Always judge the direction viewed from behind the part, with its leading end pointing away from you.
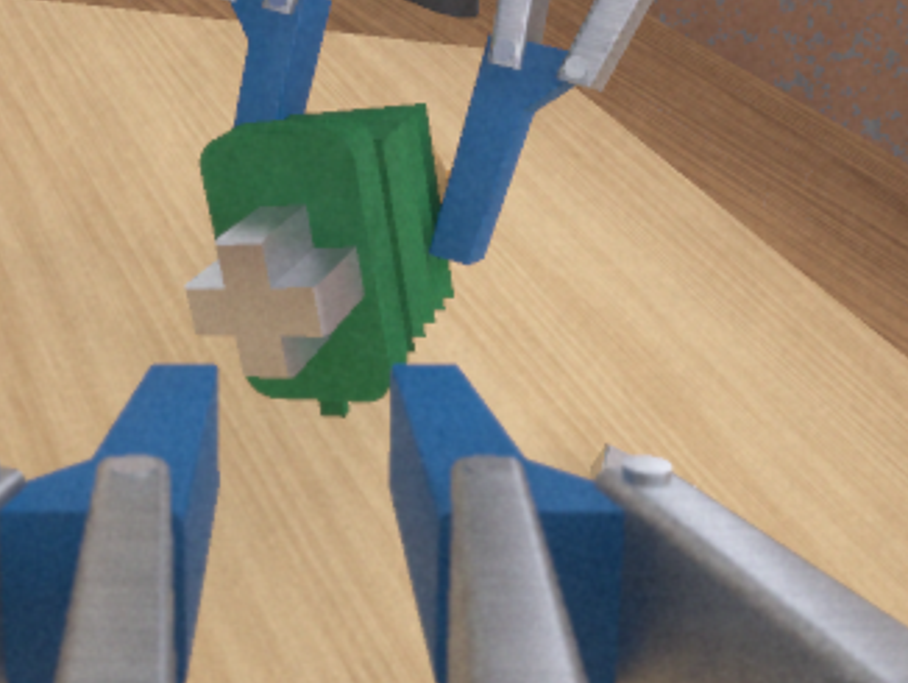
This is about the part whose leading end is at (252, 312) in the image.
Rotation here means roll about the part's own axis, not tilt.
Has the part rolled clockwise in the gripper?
yes
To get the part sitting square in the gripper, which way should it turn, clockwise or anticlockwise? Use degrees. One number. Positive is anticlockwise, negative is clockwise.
19
